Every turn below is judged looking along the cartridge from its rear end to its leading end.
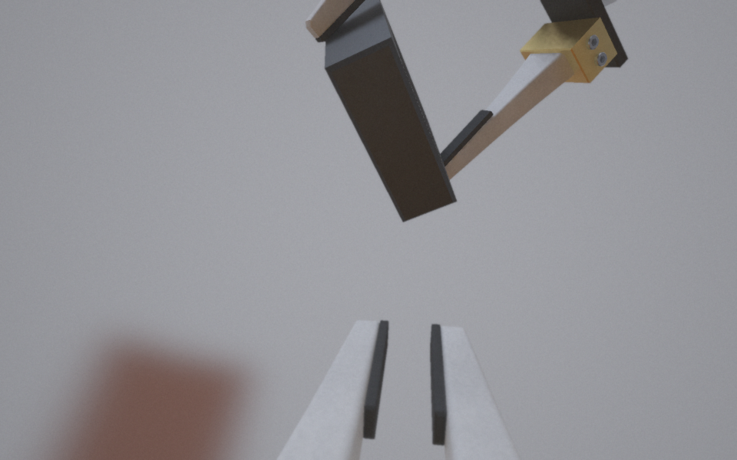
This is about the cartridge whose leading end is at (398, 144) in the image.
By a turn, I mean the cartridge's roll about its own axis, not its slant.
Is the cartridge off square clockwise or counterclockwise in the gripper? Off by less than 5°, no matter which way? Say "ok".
counterclockwise
